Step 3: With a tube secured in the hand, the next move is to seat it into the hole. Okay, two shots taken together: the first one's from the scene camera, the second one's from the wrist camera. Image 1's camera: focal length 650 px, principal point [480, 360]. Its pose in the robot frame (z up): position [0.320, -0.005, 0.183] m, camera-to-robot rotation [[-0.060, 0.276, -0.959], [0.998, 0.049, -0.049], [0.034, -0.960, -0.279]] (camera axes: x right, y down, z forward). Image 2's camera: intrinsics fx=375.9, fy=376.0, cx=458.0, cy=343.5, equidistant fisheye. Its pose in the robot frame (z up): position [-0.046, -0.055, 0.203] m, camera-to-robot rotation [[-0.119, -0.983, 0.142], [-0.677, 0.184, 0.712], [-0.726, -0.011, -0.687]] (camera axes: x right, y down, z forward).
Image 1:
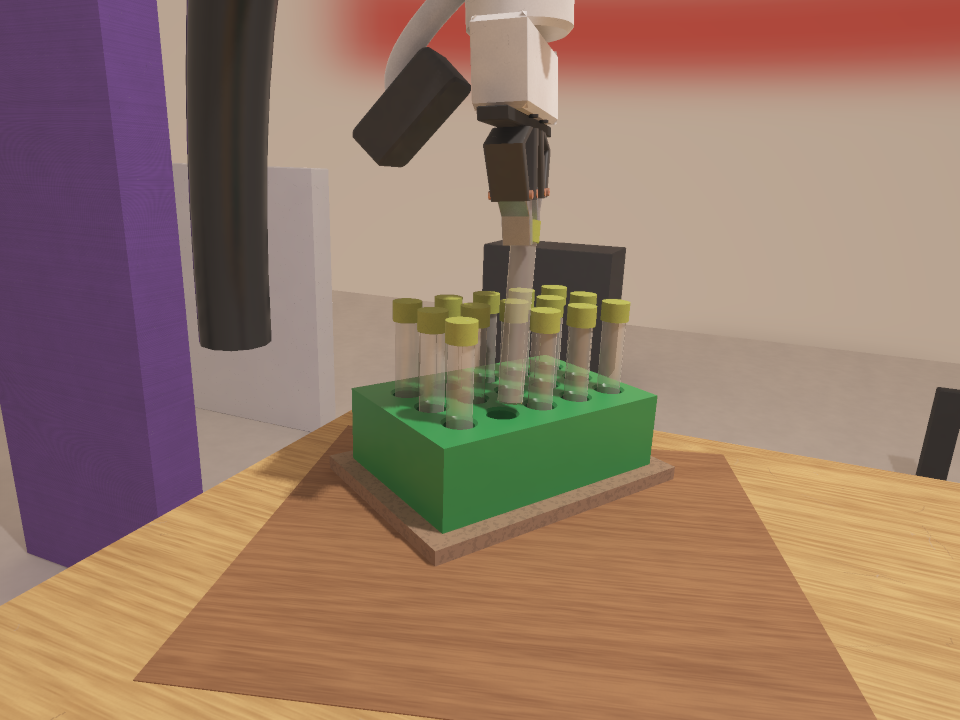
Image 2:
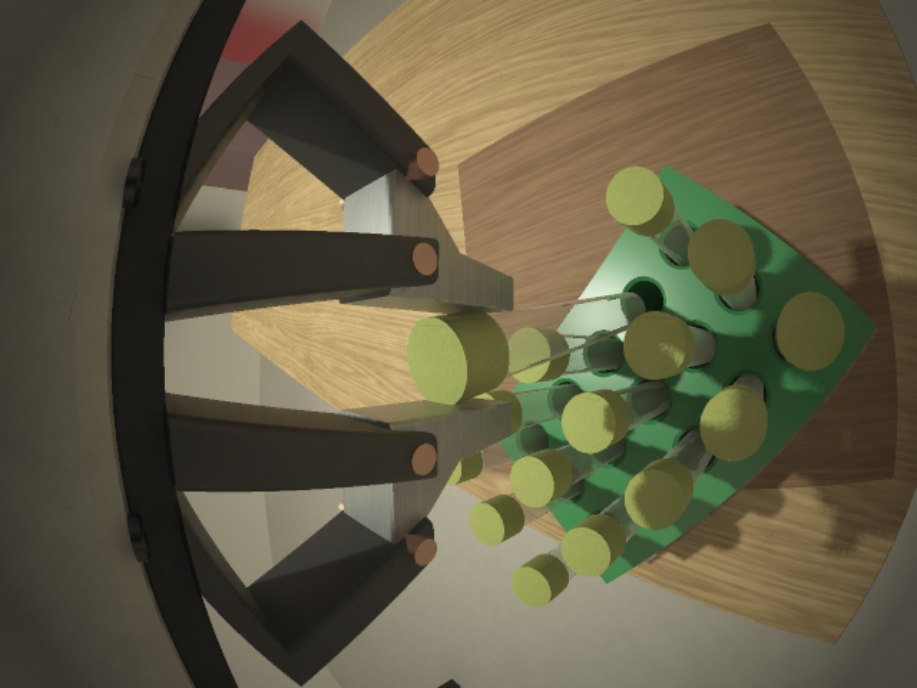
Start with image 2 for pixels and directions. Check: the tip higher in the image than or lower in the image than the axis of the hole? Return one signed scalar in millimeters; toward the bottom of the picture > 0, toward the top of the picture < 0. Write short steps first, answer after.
Tip at [629, 309], hole at [642, 300]
Gap along the axis ≈ 5.3 mm
Pushed straight in, it lands at [634, 310]
Its miss has a component of 12.1 px toward the bottom of the picture
Scale that way ≈ 2.46 px/mm
Offset = 12.1 / 2.46 = 4.9 mm
Final answer: +4.9

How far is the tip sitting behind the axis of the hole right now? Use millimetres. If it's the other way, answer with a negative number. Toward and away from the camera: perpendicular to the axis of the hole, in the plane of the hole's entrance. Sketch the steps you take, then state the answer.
Image 2: tip at [629, 309], hole at [642, 300]
Image 1: tip at [510, 402], hole at [501, 413]
Let g be the gap along the axis, d the offset away from image 2's camera, and s the offset downward in image 2
s ≈ 4.9 mm
In image 2 it looks 3.9 mm out along the axis: 0.34 g + 0.94 d - 0.04 s = 3.9
In image 1 it looks 6.0 mm out along the axis: 0.94 g - 0.18 d + 0.31 s = 6.0
Solving: g = 5.2 mm, d = 2.5 mm
Final answer: +2.5

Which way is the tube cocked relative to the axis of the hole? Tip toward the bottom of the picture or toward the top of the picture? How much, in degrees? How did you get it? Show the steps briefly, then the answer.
Tip at [629, 309]
50 mm back along its center line: [570, 326]
If it were straight, that would be at [568, 294]
The difference has a component of 30.0 px toward the bottom of the picture
At about 3.51 px/mm, that's 30.0 / 3.51 = 8.5 mm
Its back end leans asin(8.5 / 50) = 10° that way, so its tip points toward the top of the picture
Final answer: 10 degrees up

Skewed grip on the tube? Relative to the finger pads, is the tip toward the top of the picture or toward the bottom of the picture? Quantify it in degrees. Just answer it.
10 degrees up
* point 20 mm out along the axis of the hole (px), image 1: [502, 378]
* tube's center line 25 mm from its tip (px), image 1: [513, 358]
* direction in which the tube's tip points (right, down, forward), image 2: [0.72, -0.17, 0.68]
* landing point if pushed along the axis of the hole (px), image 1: [509, 411]

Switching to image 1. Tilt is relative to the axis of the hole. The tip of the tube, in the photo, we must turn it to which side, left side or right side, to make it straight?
right

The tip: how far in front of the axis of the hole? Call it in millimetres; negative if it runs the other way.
-3.1

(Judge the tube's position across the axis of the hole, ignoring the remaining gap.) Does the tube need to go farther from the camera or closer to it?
Closer to the camera, by 3.1 mm.
